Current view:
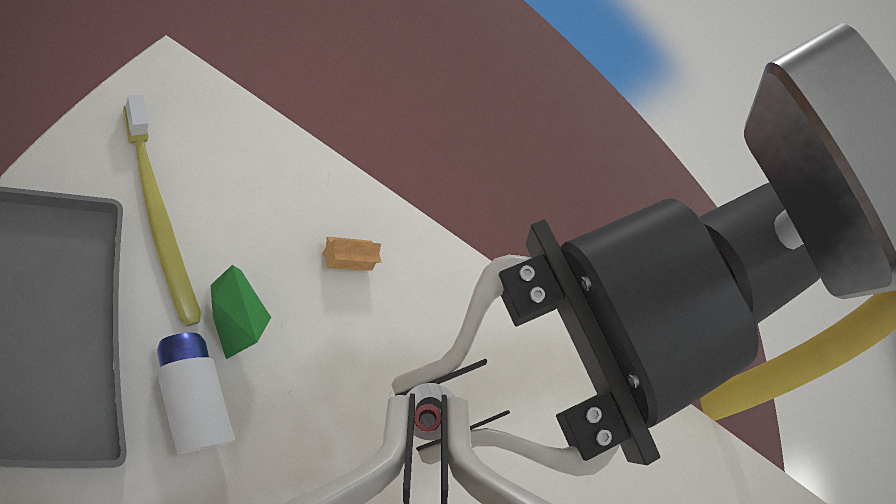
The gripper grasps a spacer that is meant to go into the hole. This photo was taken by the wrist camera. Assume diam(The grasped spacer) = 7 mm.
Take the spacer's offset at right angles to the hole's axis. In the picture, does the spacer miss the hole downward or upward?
It misses downward in the picture.
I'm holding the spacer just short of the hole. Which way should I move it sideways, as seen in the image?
Right.
